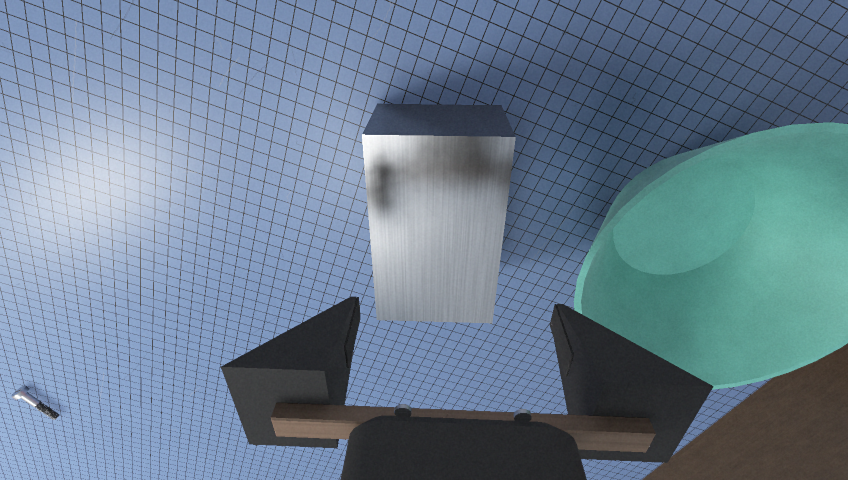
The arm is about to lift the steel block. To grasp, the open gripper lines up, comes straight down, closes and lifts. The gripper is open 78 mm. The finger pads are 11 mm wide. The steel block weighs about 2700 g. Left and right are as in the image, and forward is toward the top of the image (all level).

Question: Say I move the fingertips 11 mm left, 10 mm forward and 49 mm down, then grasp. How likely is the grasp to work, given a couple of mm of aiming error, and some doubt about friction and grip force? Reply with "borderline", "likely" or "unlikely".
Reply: borderline
